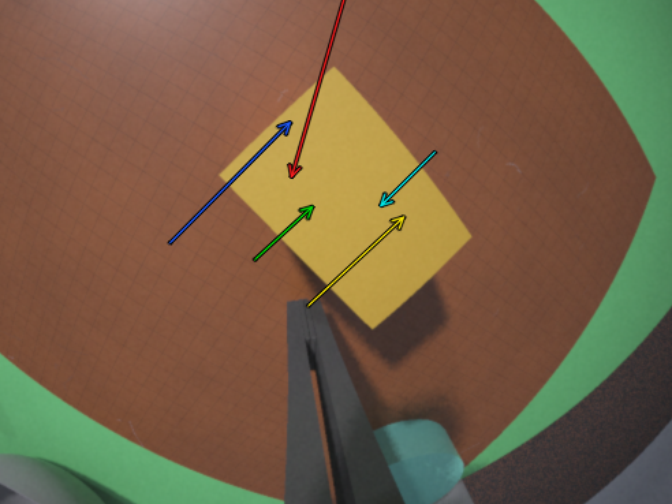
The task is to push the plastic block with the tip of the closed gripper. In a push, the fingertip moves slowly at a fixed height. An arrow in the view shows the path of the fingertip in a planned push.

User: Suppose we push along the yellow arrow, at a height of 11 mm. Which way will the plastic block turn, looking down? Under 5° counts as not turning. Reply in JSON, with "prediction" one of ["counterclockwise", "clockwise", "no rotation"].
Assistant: {"prediction": "counterclockwise"}
